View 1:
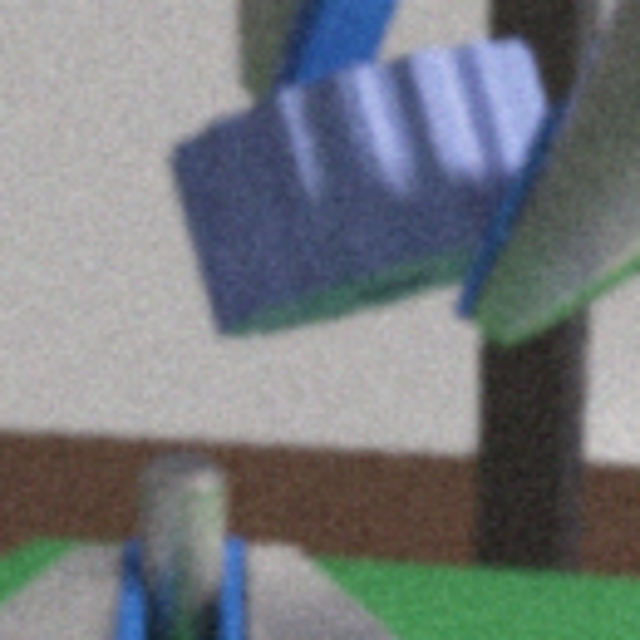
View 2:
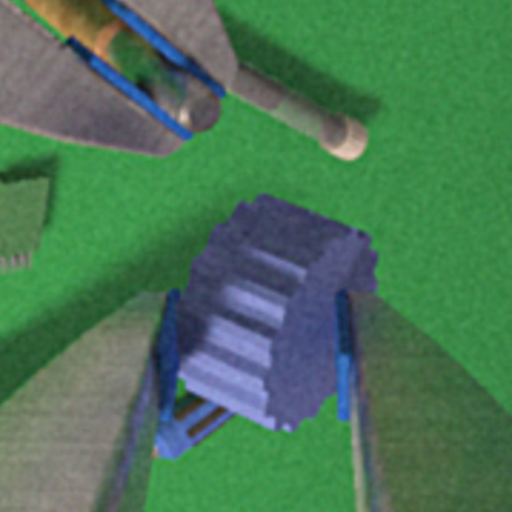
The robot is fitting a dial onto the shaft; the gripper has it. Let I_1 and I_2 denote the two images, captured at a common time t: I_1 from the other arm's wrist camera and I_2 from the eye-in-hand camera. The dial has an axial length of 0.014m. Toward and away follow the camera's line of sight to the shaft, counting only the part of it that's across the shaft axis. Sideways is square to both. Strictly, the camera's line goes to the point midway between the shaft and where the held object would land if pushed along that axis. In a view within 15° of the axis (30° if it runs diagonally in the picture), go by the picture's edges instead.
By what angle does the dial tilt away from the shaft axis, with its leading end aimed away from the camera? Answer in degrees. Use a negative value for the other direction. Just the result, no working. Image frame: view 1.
-26
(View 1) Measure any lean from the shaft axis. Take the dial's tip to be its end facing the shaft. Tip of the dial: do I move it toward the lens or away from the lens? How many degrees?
Away from the lens, 26°
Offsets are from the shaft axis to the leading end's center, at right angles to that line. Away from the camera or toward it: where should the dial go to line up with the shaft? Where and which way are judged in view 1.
Toward it
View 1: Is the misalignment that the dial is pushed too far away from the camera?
Yes
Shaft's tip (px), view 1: (181, 464)
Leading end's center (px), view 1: (397, 285)
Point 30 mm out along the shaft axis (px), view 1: (177, 47)
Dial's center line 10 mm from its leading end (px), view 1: (361, 159)
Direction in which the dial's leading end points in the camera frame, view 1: [0.27, 0.96, 0.02]
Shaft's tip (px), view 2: (203, 113)
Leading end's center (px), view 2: (233, 293)
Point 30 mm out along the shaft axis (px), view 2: (312, 201)
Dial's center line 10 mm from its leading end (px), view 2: (296, 320)
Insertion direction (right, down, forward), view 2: [-0.44, -0.44, 0.78]
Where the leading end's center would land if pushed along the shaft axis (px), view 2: (210, 269)
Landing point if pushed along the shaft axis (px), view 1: (394, 379)
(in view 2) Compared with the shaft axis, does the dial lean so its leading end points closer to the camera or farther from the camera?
Closer
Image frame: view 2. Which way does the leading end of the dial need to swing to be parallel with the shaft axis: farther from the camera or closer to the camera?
Farther
